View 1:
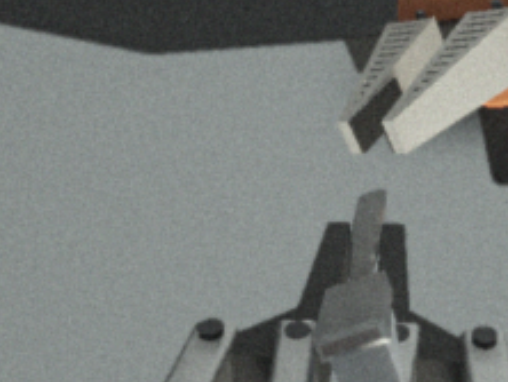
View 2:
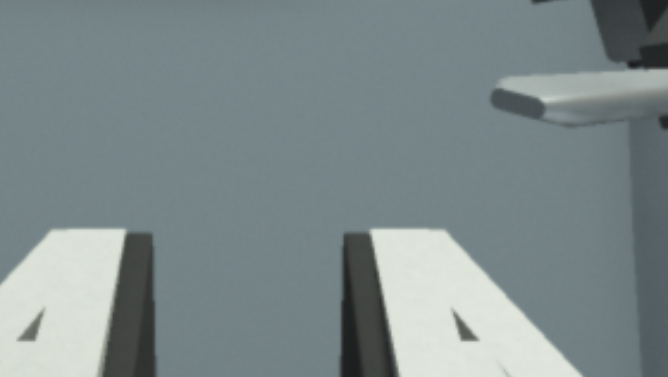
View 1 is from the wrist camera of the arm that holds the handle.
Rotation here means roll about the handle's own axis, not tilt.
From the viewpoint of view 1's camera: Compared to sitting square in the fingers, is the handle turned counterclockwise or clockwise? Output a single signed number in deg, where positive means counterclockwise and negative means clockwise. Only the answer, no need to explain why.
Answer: 20
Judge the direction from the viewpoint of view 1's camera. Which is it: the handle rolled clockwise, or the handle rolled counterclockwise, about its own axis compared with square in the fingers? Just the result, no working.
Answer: counterclockwise
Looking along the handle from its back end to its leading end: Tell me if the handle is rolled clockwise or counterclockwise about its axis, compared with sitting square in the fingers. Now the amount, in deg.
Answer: 20 degrees counterclockwise
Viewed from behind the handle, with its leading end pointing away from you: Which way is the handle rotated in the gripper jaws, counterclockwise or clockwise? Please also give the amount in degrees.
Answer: 20 degrees counterclockwise
